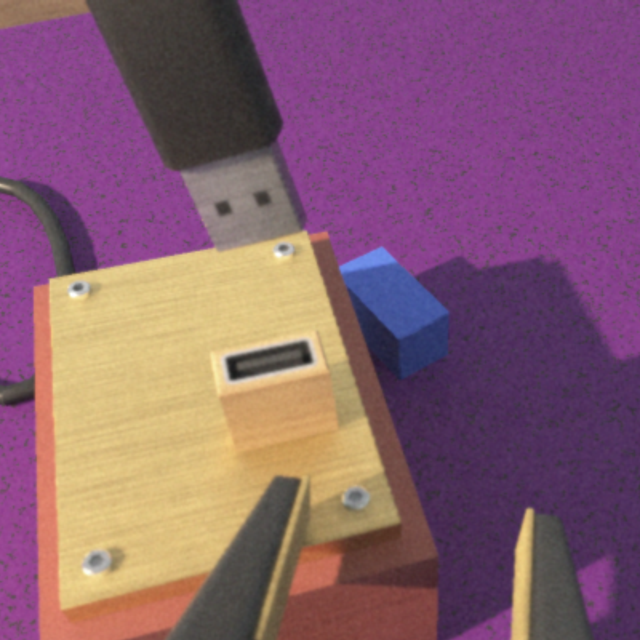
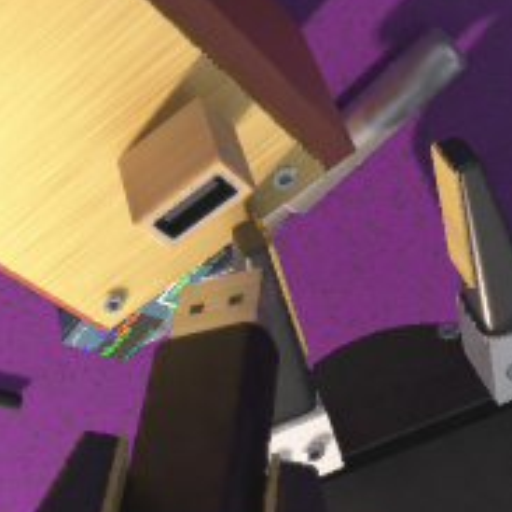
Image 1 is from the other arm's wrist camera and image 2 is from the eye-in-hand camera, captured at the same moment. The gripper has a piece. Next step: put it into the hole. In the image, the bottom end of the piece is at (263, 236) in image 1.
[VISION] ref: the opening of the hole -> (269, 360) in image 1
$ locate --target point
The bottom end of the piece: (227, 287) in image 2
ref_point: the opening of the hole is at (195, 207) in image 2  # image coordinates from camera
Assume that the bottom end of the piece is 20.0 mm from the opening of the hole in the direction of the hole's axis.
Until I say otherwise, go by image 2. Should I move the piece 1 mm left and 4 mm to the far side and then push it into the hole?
No. Swing the piece's rear end 17° right and 11° to the far side, pivoting on its tip. Roll it 16° counterclockwise, as seen from its rear end. Then make that move, and push it straight in.
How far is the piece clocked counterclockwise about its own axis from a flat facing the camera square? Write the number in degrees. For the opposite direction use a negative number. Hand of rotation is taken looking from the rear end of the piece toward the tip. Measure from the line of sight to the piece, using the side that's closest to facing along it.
+29
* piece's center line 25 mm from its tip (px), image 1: (179, 39)
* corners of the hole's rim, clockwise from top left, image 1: (224, 357), (307, 339), (314, 363), (229, 382)
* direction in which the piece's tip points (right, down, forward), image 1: [0.26, 0.75, 0.61]
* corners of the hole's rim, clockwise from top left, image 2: (151, 224), (218, 173), (239, 191), (173, 240)
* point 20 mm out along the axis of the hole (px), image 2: (226, 310)
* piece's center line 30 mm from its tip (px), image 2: (198, 464)
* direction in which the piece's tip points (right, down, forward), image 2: [0.11, -0.70, 0.70]
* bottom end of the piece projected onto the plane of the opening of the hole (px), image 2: (195, 184)
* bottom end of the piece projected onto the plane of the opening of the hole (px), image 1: (284, 340)
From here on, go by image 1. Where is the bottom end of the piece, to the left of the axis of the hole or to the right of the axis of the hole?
right
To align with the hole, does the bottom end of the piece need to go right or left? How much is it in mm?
left, 3 mm
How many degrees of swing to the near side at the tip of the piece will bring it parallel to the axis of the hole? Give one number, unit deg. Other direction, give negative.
-17
